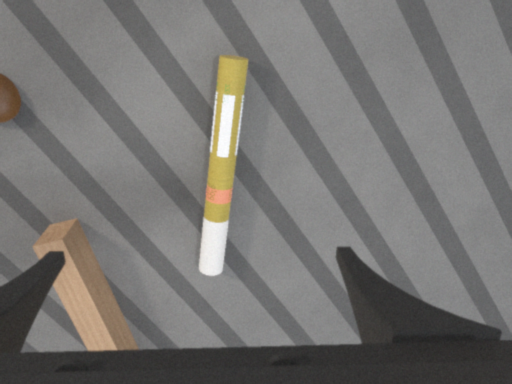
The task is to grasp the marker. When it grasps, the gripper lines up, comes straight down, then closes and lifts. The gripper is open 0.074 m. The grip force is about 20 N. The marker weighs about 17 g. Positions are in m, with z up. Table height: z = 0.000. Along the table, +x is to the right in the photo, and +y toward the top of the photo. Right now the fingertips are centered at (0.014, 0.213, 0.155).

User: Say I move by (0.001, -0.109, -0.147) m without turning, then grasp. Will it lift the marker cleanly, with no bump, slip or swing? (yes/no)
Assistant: no

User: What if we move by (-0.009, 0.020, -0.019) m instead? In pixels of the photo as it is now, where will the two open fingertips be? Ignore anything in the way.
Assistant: (43, 164) and (297, 162)

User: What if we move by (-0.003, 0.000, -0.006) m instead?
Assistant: (60, 244) and (319, 240)

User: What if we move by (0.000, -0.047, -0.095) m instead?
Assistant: (147, 232) and (290, 230)

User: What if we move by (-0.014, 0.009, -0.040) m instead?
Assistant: (61, 171) and (275, 170)

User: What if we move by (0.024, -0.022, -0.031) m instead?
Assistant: (174, 259) and (379, 256)

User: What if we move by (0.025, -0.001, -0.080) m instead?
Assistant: (188, 157) and (354, 156)

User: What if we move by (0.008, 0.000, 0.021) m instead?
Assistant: (67, 305) and (390, 298)
